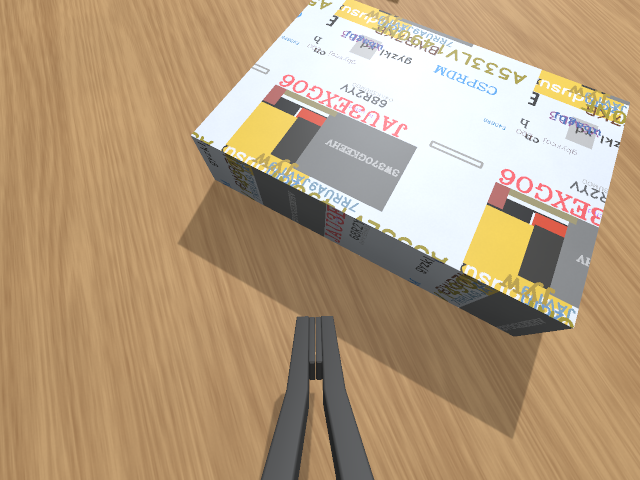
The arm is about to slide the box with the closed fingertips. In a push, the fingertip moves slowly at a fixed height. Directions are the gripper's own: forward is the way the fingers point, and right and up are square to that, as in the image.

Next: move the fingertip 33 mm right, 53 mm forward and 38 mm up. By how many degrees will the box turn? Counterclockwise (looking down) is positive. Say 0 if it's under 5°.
0

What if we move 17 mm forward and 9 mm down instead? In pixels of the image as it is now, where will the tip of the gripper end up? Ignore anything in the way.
(314, 311)

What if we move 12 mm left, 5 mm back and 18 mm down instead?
(286, 365)

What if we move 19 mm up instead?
(314, 287)

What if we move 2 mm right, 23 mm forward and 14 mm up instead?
(317, 261)

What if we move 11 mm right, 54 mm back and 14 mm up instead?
(367, 471)
